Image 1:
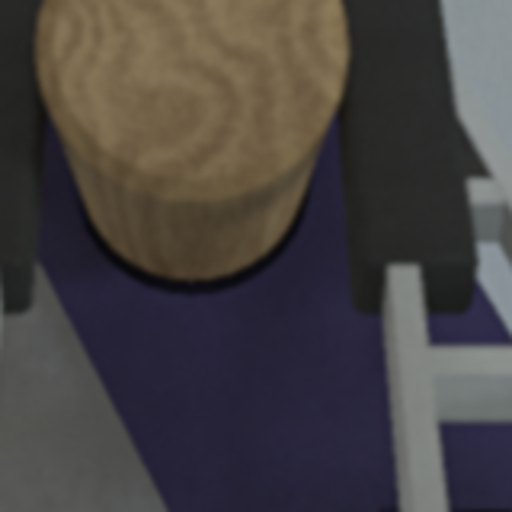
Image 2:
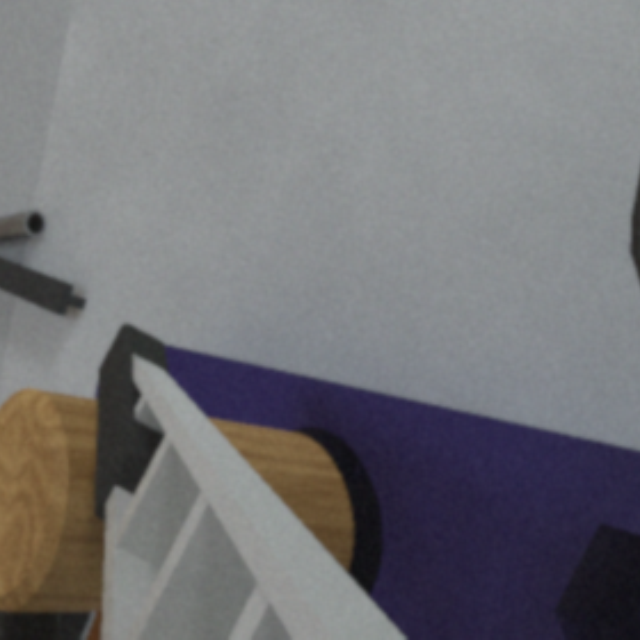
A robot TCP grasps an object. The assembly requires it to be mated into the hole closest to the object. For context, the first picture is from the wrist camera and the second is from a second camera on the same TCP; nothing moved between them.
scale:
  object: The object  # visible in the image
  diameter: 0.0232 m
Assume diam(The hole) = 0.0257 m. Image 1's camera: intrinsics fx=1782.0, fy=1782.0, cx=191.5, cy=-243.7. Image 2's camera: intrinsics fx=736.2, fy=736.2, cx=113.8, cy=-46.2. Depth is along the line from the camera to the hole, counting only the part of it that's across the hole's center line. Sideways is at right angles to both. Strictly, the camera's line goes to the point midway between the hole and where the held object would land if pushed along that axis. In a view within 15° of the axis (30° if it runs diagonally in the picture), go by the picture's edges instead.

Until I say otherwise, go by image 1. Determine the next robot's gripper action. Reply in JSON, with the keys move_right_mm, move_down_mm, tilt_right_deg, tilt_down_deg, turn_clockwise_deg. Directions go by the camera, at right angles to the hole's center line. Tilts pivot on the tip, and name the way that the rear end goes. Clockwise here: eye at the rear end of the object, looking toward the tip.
{"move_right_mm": 0.0, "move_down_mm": -0.2, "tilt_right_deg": 0, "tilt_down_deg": 0, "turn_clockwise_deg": 0}
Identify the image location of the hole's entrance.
[192, 169]
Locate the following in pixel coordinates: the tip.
[192, 164]
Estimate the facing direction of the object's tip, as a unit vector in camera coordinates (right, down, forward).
[0.00, 0.37, 0.93]
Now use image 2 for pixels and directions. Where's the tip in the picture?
[299, 516]
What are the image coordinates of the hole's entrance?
[316, 516]
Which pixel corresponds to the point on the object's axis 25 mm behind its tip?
[188, 506]
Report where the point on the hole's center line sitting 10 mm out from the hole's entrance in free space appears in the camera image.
[276, 513]
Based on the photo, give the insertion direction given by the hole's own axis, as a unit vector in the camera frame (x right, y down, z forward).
[0.78, 0.42, 0.47]
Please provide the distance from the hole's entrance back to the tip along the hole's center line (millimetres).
4.8
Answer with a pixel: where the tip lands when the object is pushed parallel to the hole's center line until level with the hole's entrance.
[317, 518]
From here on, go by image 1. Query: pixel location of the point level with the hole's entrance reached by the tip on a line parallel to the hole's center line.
[192, 172]
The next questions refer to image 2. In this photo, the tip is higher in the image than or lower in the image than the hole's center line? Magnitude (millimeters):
0.2 mm lower
